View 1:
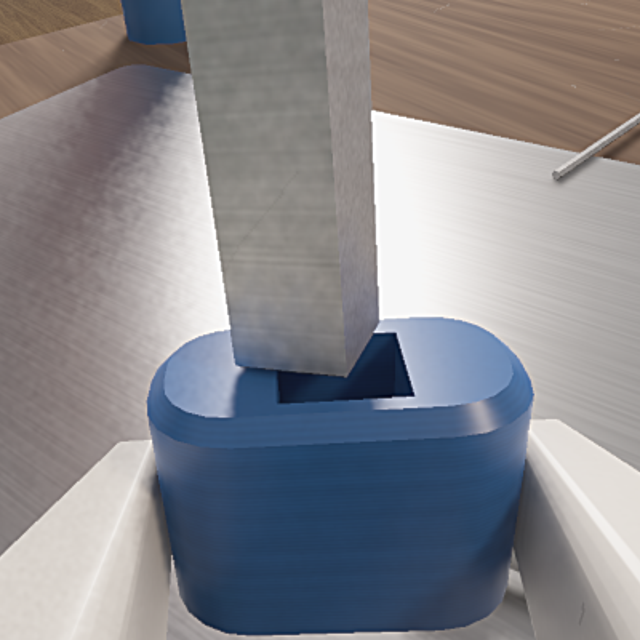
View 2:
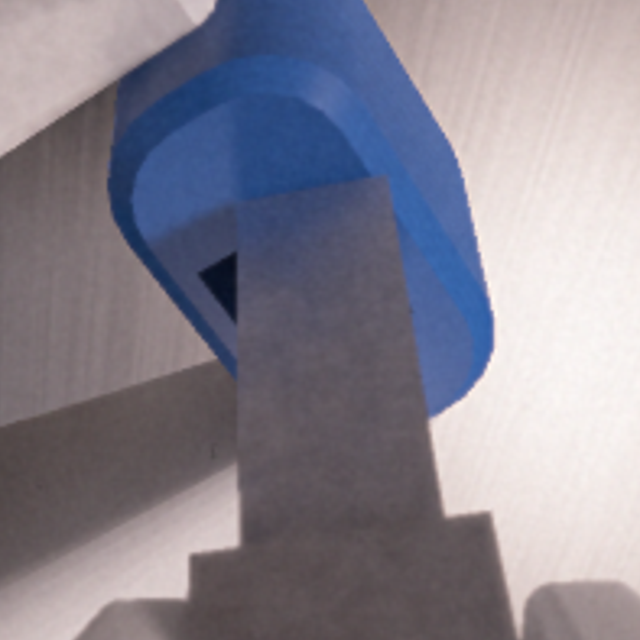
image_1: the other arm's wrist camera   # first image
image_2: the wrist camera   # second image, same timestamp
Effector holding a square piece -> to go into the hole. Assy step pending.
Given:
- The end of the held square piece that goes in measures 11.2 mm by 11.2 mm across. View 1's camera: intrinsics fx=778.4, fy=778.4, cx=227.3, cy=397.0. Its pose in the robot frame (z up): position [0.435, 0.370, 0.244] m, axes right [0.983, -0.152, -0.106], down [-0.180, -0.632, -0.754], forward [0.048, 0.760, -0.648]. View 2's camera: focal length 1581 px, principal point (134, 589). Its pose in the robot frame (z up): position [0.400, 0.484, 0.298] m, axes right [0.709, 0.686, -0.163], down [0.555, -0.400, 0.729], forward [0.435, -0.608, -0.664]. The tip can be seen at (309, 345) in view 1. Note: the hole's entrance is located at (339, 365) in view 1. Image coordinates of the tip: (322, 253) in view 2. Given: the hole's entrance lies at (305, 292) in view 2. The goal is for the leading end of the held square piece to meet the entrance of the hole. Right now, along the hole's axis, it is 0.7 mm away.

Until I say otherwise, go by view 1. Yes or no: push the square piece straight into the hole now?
No. Swing the square piece's tail end 3 degrees to the right, pivoting on its tip. Twist it 22 degrees anticlockwise, as seen from its tail end. Move the square piece 2.9 mm to the right and 2.9 mm nearer to the camera. Then slide it straight in.
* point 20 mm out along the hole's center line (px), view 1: (336, 156)
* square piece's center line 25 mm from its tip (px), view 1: (285, 79)
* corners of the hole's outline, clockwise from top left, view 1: (275, 339), (396, 331), (415, 396), (276, 404)
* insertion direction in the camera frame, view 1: [0.09, 0.84, 0.53]
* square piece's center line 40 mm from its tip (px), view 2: (353, 592)
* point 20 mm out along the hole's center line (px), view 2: (316, 450)
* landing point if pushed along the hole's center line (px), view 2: (321, 248)
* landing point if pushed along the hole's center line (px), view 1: (309, 351)
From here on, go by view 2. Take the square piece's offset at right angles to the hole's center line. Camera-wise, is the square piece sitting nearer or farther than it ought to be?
nearer
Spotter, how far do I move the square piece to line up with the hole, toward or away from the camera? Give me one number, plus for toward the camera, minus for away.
-3.8 mm
